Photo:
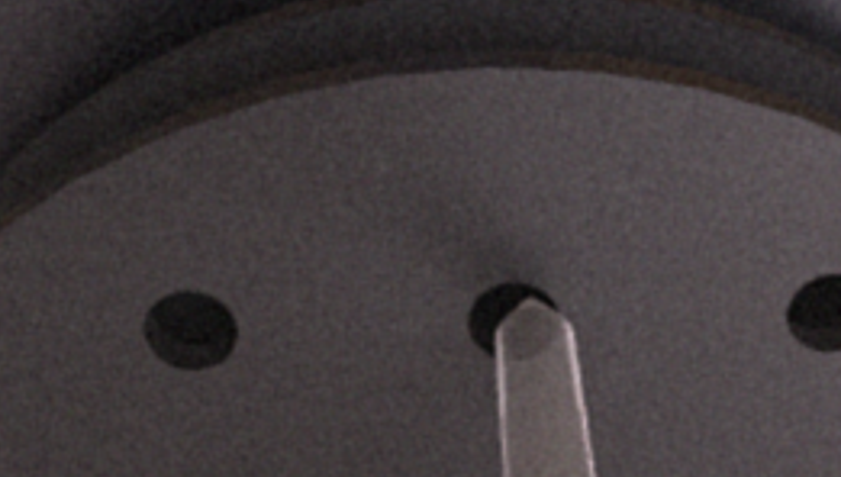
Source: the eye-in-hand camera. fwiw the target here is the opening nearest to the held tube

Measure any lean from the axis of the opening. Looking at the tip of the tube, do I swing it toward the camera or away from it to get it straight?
Toward
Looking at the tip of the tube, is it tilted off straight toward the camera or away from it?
Away
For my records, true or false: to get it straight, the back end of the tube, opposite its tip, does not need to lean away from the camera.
False
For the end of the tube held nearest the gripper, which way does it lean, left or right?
right
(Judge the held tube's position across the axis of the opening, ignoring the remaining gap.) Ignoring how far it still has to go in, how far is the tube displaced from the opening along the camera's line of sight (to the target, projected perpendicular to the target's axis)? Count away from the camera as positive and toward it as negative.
-2.0 mm
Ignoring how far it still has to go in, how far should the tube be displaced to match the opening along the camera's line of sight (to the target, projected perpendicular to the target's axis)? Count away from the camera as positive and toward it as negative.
+2.0 mm
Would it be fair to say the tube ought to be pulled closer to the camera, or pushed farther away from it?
pushed
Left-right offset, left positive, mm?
-1.9 mm
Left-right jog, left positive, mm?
1.9 mm
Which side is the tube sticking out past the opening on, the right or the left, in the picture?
right
